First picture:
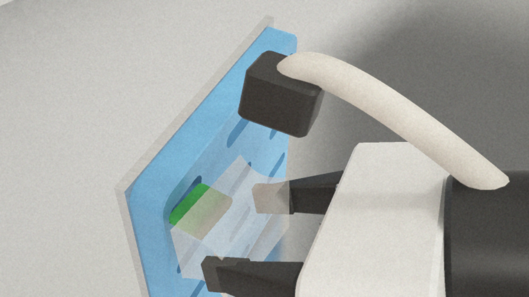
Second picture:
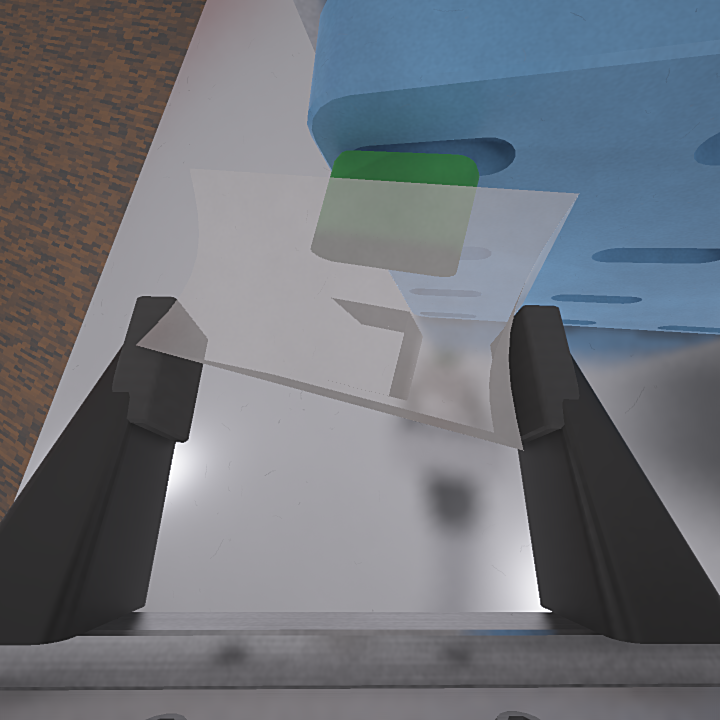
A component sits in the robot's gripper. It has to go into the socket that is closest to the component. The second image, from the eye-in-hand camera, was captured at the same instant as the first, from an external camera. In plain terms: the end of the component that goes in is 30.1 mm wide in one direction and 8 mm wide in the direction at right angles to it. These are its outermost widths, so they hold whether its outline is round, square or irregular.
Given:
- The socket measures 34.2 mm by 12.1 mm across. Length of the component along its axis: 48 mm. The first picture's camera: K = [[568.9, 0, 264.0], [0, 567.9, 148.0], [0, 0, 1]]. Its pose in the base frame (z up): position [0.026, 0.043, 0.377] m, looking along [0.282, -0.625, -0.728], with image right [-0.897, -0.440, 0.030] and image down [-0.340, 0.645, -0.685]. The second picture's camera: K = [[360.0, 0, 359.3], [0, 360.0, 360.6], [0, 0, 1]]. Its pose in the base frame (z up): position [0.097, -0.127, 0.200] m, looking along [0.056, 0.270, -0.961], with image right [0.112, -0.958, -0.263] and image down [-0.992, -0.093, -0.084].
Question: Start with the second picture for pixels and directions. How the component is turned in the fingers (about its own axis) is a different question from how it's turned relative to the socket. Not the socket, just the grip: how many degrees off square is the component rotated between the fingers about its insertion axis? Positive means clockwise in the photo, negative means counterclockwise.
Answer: -18.4°
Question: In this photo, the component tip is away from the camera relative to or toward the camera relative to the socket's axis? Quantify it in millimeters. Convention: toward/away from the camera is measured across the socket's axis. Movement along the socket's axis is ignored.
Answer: 2.4 mm toward
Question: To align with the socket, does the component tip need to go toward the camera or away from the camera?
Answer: Away
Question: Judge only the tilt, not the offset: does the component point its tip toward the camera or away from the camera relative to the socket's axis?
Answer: Away
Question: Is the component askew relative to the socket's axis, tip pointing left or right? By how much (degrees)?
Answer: 7.7° right
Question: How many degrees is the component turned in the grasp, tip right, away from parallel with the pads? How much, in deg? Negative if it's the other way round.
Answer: 13.3
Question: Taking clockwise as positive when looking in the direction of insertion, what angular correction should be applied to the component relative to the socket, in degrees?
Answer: 1.6°
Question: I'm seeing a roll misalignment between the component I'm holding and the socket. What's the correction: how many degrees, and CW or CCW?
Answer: 1.6° CW
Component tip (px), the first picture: x=185, y=202
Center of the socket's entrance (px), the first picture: x=186, y=199
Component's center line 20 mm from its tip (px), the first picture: x=215, y=218
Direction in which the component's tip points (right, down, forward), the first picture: [-0.83, -0.38, 0.40]
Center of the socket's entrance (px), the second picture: x=426, y=161
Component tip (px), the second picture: x=404, y=165
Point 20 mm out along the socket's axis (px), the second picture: x=416, y=255
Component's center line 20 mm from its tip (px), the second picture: x=380, y=259
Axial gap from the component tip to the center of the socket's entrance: 2.6 mm
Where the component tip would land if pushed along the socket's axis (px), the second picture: x=405, y=152
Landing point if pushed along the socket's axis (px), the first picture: x=181, y=200
